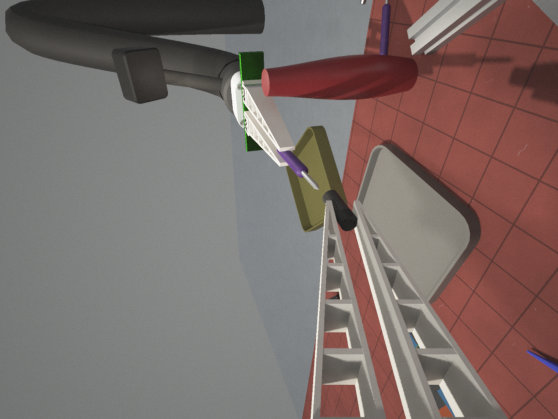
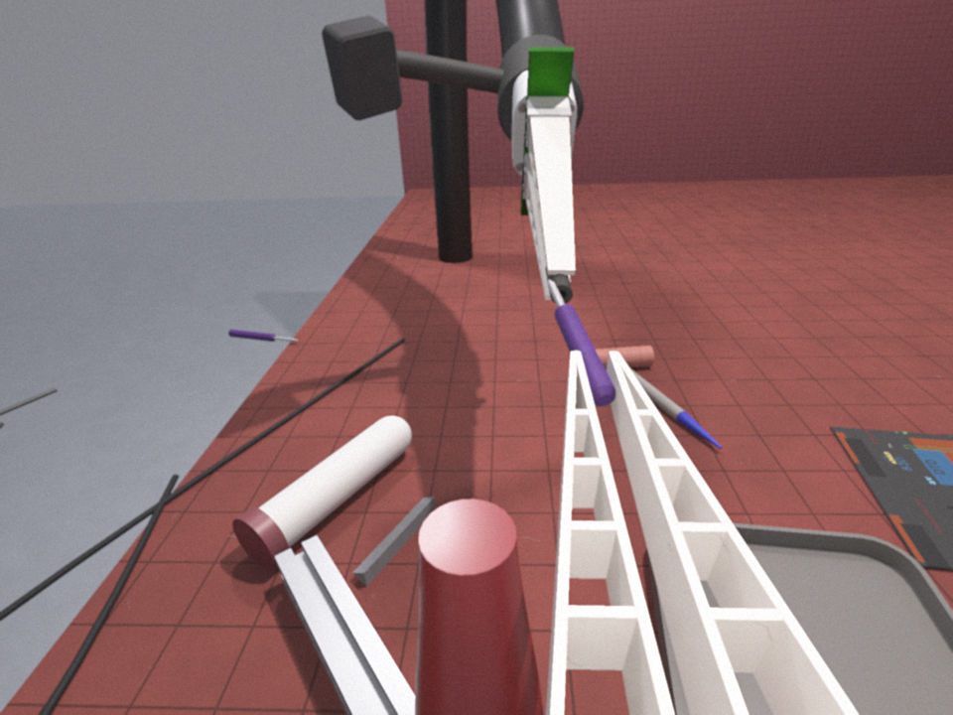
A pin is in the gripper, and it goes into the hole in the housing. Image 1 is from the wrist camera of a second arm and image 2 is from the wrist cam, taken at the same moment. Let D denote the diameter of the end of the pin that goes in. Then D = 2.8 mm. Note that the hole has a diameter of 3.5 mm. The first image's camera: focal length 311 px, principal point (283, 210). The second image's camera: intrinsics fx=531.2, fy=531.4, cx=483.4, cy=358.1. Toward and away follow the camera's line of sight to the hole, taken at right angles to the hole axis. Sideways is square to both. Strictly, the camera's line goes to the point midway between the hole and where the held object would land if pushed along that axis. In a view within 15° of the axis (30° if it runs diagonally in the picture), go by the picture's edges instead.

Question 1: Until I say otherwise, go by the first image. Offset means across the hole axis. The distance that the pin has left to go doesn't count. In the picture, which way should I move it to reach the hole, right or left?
right
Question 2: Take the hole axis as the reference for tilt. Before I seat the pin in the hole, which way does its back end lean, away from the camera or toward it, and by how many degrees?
Away from the camera, by 6 degrees.
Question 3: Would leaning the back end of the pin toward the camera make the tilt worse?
No
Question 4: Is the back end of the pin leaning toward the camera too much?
No
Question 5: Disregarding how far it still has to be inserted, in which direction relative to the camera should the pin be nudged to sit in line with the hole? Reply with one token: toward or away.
away
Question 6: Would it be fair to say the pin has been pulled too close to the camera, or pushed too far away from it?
pulled
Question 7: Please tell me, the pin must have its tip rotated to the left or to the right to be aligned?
To the left.
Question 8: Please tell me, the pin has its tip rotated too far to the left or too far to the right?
Too far to the right.
